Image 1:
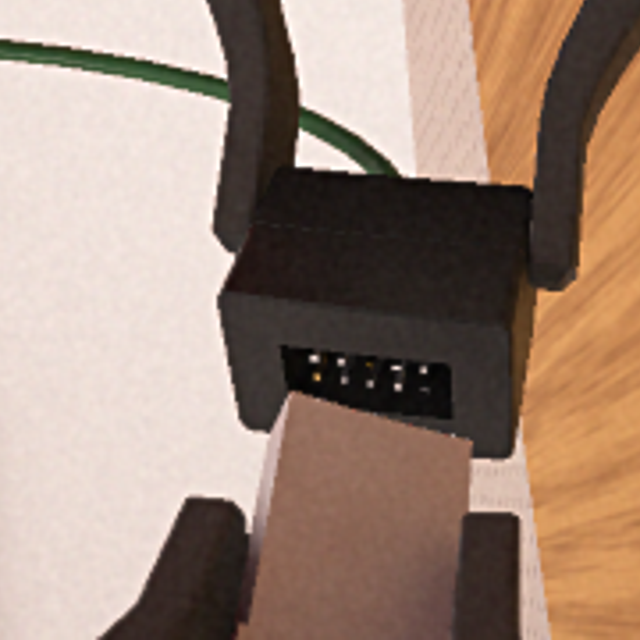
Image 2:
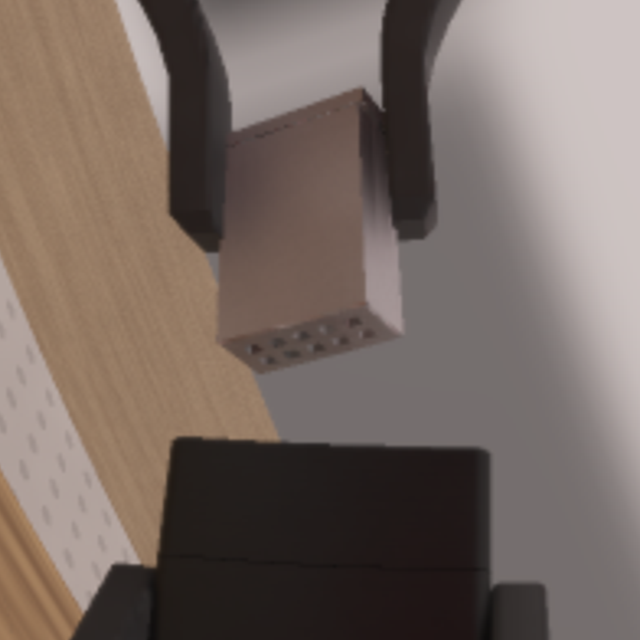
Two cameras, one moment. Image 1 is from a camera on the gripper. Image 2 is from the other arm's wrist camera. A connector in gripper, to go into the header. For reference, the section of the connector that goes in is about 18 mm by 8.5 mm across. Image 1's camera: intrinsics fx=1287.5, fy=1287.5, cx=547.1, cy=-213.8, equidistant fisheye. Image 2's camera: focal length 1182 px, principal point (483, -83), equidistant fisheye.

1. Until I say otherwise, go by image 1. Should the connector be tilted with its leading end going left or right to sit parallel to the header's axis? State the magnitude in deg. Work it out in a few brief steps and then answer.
Leading end at (369, 439)
20 mm back along its center line: (348, 611)
If it were straight, that would be at (323, 601)
The difference has a component of 27.1 px right
At about 11.76 px/mm, that's 27.1 / 11.76 = 2.3 mm
Its rear end leans asin(2.3 / 20) = 7° that way, so its leading end points left
Answer: 7 deg right
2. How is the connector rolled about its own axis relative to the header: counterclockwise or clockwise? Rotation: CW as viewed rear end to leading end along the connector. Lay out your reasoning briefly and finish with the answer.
Across its leading end, its midline runs from (279, 413) to (456, 462)
Matched to the header, that would run from (277, 434) to (462, 442)
So it's rolled about 22° clockwise
Answer: Clockwise
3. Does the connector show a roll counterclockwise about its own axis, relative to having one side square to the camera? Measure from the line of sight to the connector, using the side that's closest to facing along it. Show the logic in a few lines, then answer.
Across its leading end, its midline runs from (279, 413) to (456, 462)
Square to the camera, that would run from (276, 425) to (462, 450)
So it's rolled about 13° clockwise
Answer: No
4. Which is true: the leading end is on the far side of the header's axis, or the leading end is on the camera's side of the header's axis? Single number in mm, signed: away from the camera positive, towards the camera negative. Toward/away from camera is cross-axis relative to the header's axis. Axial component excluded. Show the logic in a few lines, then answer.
Image 1: leading end at (369, 439), header at (366, 383)
Image 2: leading end at (309, 342), header at (339, 476)
Let g be the gap along the axis, d the offset away from image 1's camera, and s the offset to the right in image 1
s ≈ 1.8 mm
In image 1 it looks 5.3 mm out along the axis: 0.74 g + 0.67 d - 0.01 s = 5.3
In image 2 it looks 14.1 mm out along the axis: 0.95 g - 0.28 d - 0.11 s = 14.1
Solving: g = 13.1 mm, d = -6.6 mm
Answer: -6.6
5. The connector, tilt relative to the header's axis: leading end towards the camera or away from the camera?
Towards
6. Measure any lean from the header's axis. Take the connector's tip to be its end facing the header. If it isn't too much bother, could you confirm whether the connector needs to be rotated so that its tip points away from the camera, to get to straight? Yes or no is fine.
Yes
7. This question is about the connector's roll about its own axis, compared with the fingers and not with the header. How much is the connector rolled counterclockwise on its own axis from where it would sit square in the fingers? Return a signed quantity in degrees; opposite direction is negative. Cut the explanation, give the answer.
-22
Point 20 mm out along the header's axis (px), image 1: (325, 524)
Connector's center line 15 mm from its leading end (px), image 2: (307, 225)
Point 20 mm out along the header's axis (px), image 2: (350, 308)
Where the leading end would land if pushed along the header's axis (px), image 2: (300, 458)
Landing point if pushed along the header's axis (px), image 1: (394, 349)
